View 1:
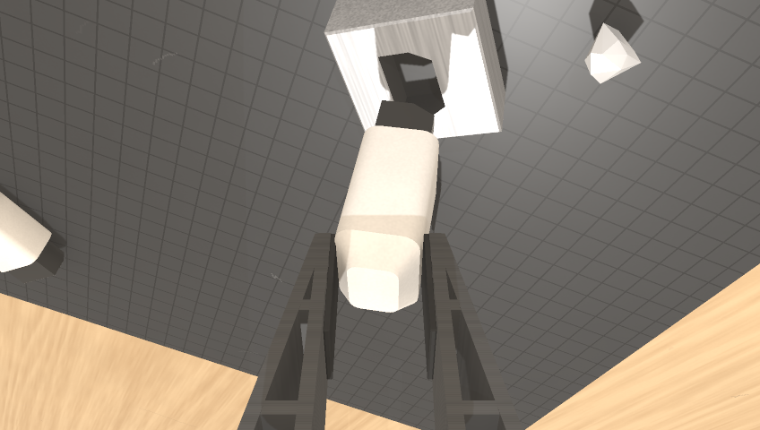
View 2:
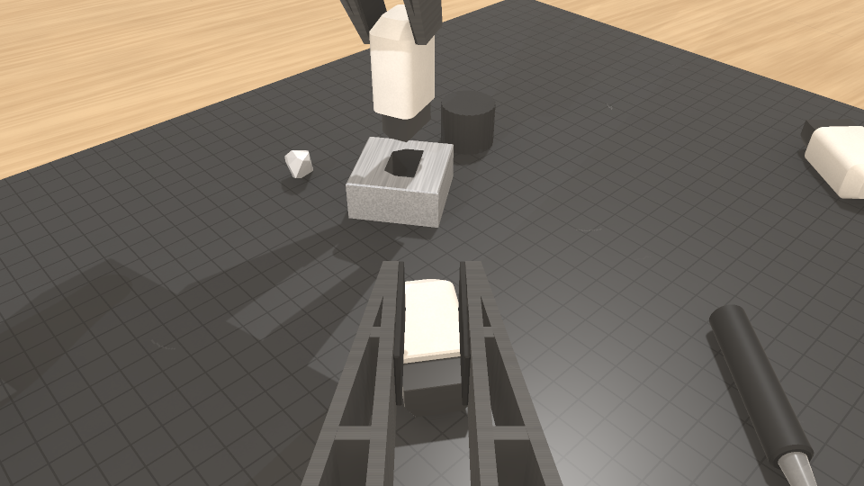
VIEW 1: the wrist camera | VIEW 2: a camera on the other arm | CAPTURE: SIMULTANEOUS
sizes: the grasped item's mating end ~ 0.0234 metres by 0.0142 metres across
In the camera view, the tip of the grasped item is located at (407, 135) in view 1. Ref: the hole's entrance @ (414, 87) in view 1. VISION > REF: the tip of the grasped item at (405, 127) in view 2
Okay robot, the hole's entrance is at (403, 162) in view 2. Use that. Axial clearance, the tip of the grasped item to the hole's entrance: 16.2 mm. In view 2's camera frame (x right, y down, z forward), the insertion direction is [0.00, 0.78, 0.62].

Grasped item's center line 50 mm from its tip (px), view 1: (375, 280)
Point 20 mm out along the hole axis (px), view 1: (403, 133)
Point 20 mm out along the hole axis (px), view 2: (402, 124)
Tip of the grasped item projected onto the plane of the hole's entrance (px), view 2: (406, 158)
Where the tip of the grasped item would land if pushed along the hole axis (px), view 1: (416, 97)

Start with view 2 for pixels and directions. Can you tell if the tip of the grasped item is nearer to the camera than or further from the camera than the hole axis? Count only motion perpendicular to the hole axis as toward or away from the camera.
Further

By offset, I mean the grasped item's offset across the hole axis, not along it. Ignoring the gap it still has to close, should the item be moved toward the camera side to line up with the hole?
Yes

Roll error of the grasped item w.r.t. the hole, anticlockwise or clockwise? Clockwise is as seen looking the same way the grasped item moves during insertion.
Clockwise

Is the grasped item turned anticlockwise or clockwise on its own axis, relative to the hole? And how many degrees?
Clockwise, 16 deg

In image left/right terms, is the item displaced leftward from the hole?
No

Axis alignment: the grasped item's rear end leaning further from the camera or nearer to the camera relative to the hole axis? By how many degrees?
0 deg
